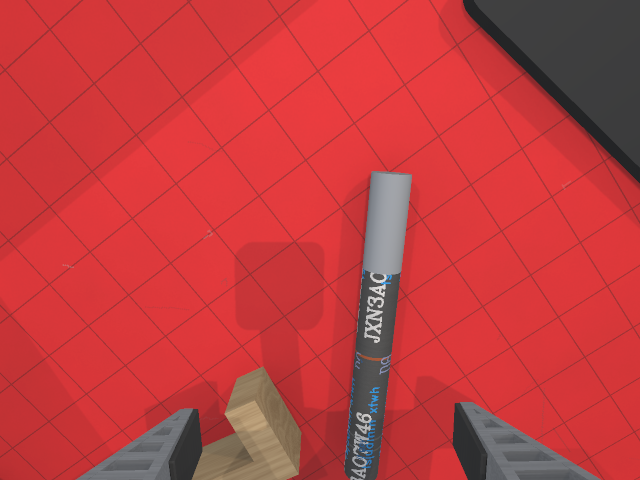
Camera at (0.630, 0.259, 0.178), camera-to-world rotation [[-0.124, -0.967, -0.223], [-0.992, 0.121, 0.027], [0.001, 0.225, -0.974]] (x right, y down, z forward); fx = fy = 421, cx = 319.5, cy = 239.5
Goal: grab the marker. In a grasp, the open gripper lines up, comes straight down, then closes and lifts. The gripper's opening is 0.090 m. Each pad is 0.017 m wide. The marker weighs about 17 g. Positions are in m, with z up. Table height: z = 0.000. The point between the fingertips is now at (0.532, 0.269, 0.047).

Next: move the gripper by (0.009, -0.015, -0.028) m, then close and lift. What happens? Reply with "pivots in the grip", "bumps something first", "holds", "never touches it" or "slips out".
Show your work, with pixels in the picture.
Open fingertips: (249, 361) and (466, 356)
Their height above the table: 0.019 m
Way in: clear.
Between the pads: nothing. They close 0.003 m short of it.
Answer: never touches it

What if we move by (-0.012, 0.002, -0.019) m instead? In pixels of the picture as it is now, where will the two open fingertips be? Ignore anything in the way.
(214, 425) and (435, 419)

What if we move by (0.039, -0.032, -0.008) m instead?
(276, 309) and (531, 303)

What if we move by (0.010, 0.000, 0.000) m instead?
(195, 405) and (451, 399)

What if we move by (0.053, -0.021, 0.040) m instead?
(198, 336) and (581, 327)

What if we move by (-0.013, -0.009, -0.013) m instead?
(239, 432) and (467, 427)

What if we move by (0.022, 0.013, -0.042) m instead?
(188, 328) and (391, 323)
